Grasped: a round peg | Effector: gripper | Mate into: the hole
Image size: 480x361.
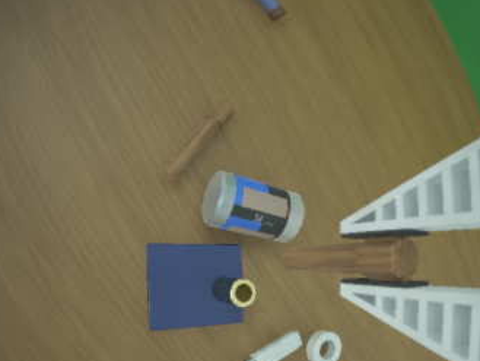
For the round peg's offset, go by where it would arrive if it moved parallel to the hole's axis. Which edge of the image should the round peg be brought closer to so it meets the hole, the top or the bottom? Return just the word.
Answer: bottom
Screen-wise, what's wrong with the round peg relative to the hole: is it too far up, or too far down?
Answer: It's too far up on the screen.
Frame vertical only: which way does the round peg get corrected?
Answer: Toward the bottom
